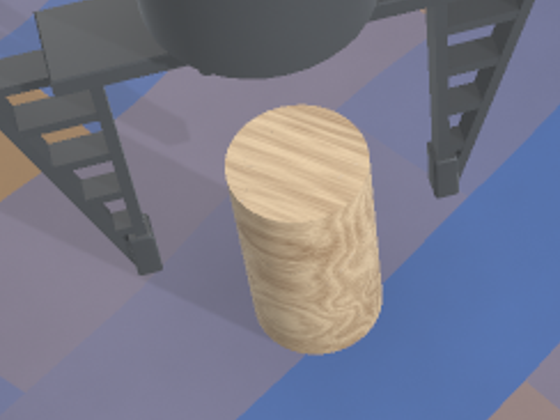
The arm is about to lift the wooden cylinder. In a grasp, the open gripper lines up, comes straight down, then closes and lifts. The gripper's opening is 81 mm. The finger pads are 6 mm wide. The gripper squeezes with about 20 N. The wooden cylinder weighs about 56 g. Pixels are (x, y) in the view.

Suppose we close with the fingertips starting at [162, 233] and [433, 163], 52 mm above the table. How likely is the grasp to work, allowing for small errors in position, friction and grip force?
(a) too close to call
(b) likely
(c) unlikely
b
